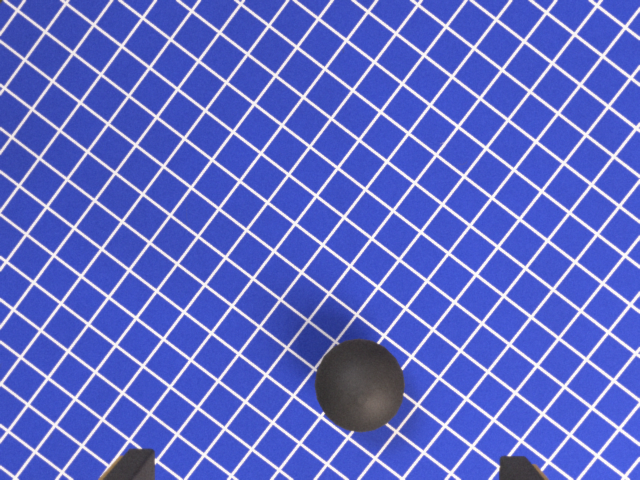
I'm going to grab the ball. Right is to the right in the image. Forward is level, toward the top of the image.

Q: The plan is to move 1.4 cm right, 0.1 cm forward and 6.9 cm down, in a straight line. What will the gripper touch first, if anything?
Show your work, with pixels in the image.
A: Path of the gripper's tip: (326, 474) to (363, 386)
Height above the table: 9.7 cm to 2.8 cm
Nothing is in the way.
Answer: Nothing
